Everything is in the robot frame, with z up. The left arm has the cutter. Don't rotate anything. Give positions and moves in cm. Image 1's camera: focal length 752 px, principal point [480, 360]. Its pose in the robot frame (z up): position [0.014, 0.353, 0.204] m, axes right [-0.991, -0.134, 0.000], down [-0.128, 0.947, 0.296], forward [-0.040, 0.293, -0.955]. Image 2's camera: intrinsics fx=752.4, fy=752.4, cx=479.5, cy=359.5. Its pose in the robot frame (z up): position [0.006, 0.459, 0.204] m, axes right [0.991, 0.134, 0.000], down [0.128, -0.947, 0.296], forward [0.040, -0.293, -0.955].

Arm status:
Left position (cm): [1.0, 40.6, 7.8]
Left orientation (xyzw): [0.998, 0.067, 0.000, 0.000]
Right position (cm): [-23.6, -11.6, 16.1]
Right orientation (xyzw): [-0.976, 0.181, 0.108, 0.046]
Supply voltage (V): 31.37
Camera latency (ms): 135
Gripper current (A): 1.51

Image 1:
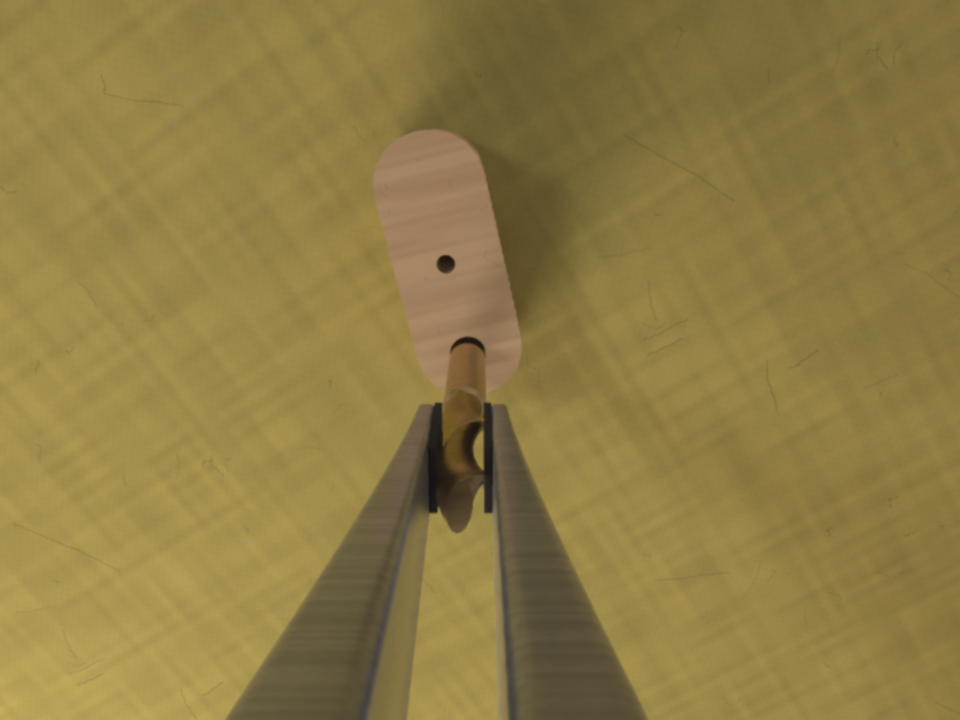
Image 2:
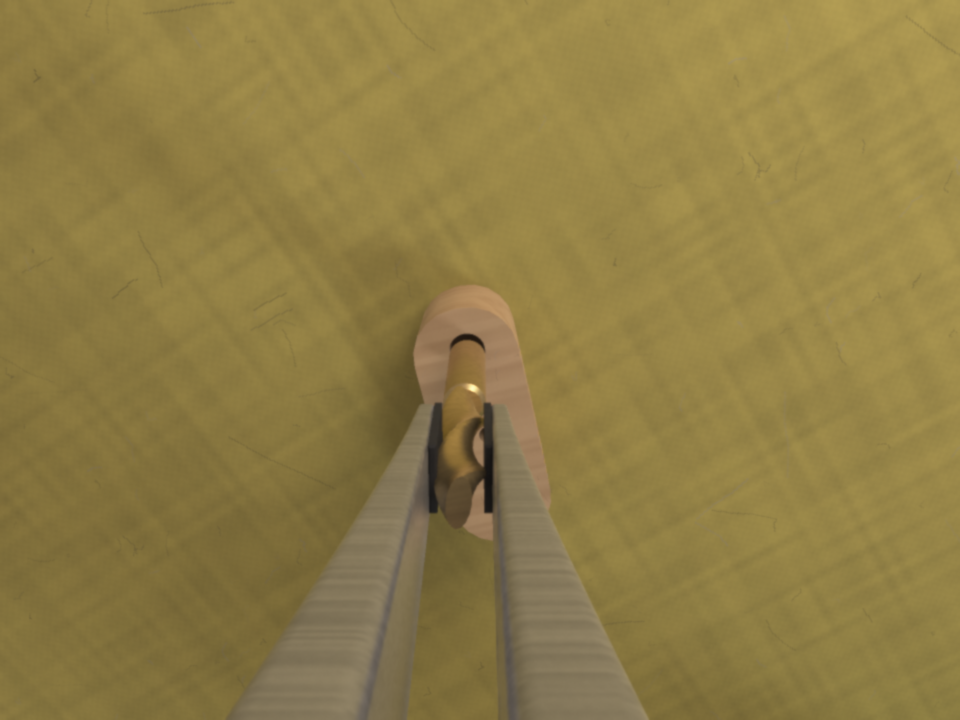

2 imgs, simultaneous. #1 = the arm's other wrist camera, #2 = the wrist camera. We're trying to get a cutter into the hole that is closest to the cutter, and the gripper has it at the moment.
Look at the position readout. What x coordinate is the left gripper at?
1.0 cm

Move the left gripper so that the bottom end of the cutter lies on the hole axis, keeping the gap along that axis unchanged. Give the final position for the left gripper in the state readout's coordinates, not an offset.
[1.0, 40.6, 7.8]

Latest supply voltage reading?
31.37 V
